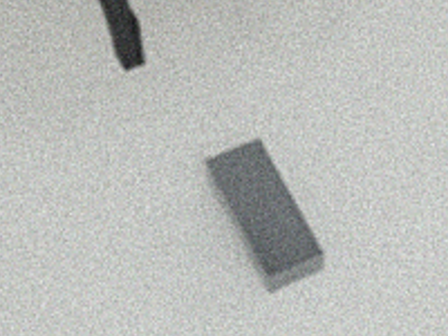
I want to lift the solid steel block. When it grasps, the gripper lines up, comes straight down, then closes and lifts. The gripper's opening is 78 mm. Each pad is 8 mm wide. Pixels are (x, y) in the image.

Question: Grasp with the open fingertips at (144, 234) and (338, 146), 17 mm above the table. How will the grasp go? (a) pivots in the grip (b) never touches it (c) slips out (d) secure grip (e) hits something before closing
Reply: b
